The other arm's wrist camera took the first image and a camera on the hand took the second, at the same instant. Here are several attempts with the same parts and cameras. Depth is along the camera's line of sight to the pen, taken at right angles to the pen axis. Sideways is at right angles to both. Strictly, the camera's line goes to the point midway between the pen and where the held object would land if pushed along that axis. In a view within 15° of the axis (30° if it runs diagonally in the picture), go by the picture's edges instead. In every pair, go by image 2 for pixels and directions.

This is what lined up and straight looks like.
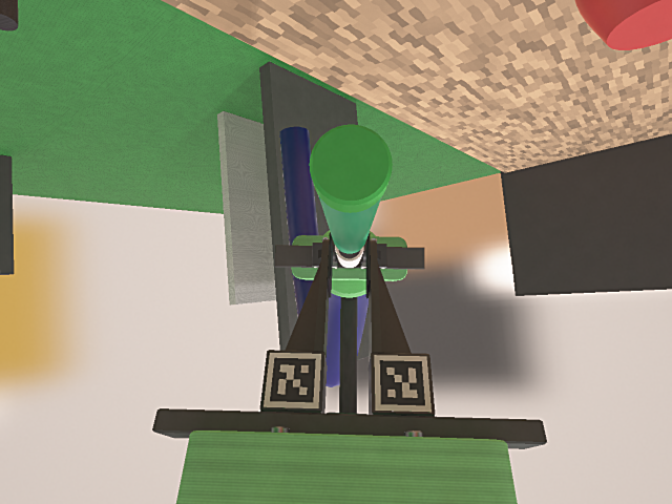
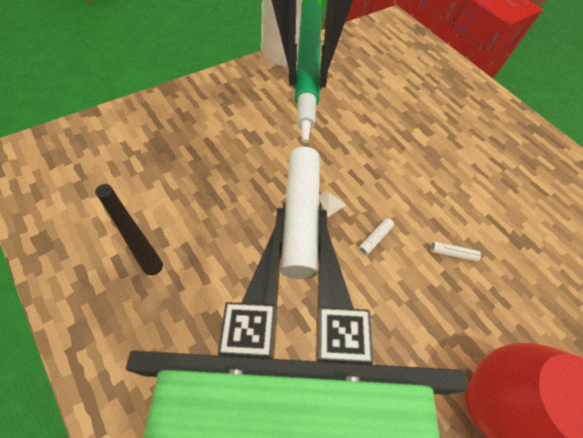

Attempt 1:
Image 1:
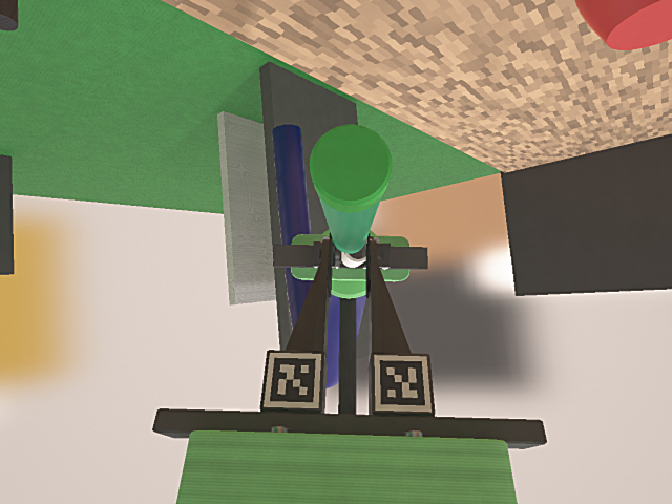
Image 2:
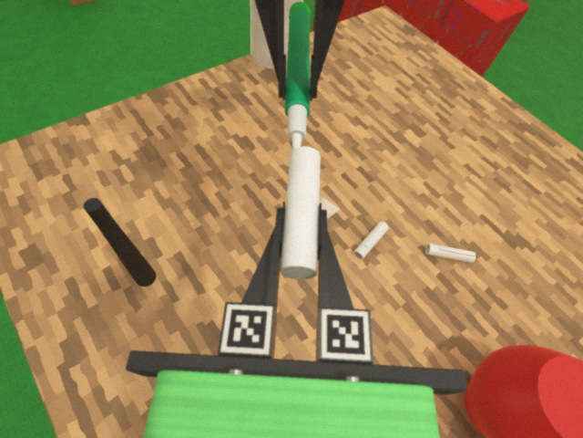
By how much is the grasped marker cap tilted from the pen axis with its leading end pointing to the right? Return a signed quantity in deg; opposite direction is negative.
2

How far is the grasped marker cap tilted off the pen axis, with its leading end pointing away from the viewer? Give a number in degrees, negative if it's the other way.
-1

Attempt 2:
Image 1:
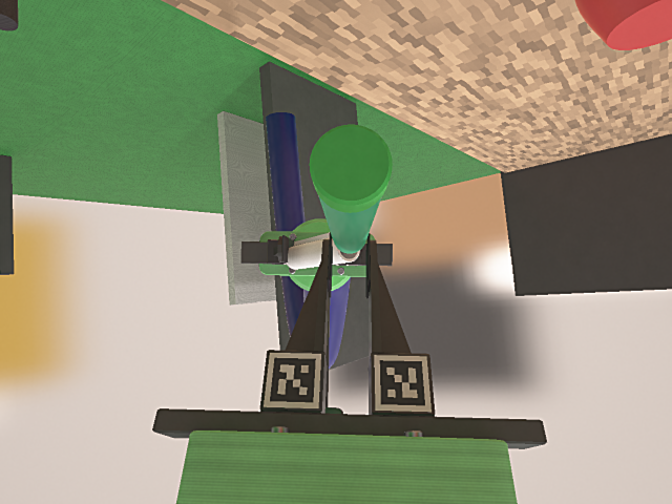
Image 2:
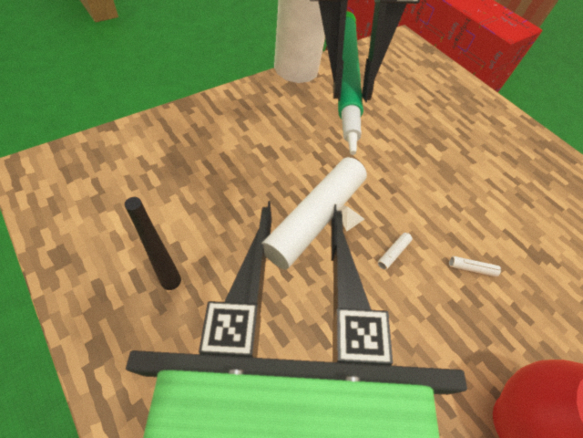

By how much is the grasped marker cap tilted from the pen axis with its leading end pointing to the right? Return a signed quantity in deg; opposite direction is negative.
33

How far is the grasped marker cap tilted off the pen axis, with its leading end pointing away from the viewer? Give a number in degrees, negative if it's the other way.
9

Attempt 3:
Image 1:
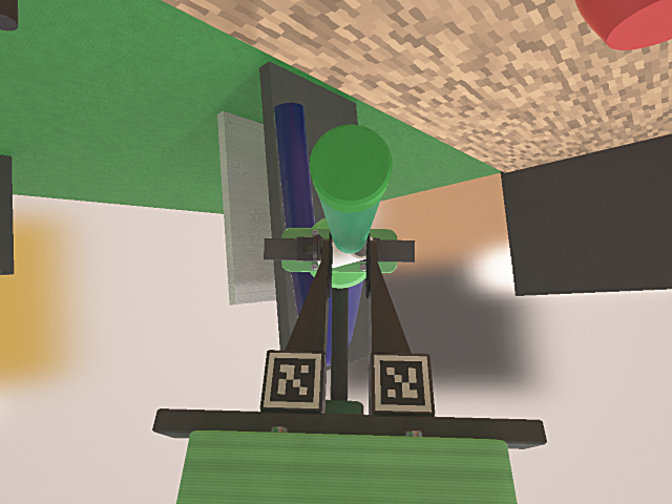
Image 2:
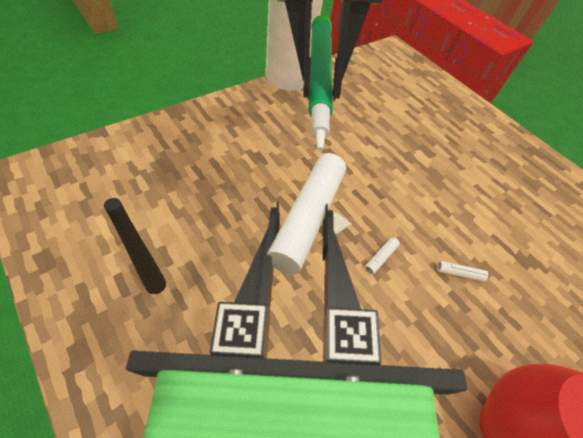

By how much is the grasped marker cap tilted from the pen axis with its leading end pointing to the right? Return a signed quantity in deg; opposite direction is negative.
19

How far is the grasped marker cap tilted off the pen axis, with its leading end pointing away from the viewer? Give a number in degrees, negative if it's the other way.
4

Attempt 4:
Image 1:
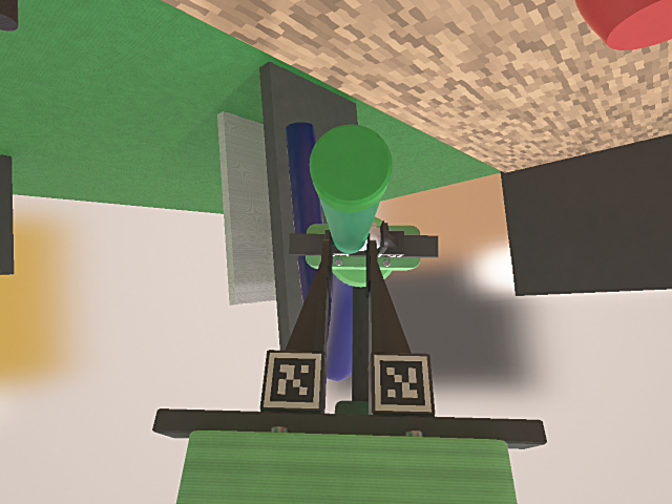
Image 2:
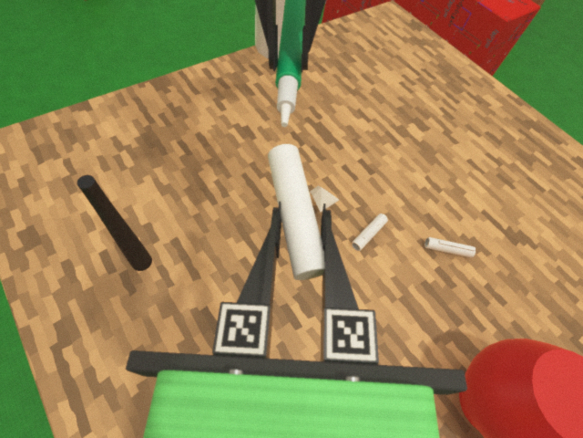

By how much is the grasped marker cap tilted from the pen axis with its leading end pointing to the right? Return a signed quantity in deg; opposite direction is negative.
-15

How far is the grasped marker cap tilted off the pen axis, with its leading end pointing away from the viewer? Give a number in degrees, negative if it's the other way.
-6

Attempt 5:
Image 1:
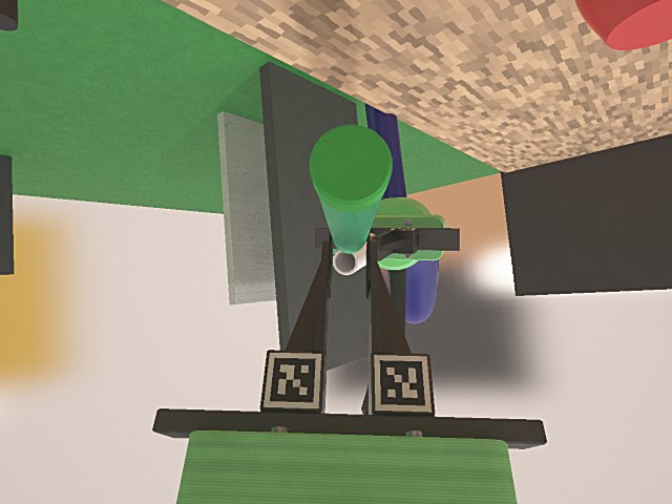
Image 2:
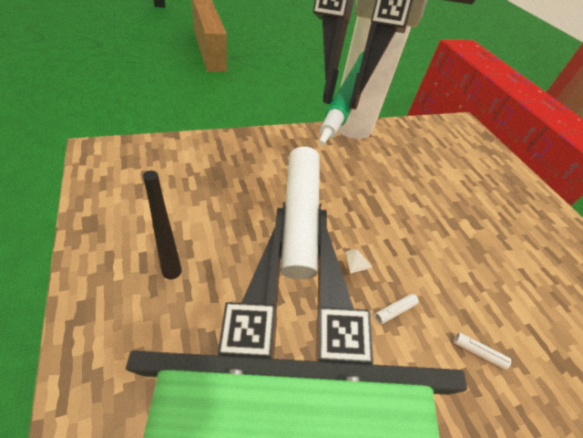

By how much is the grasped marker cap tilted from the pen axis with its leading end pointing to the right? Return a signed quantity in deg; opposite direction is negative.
-21

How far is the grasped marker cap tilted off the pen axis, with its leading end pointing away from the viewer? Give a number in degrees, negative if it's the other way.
-7
